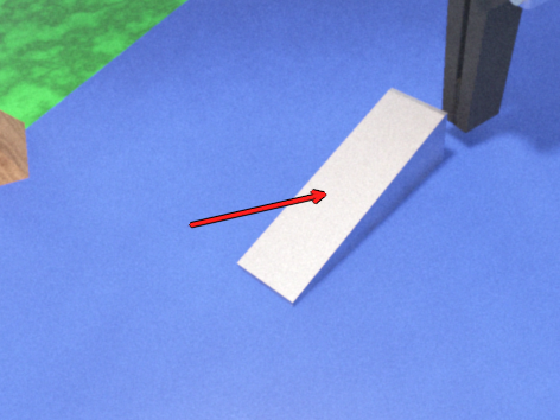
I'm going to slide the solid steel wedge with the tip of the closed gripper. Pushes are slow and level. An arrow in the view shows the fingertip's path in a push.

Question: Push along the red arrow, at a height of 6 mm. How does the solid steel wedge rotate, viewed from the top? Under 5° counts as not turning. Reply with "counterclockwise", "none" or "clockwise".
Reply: counterclockwise
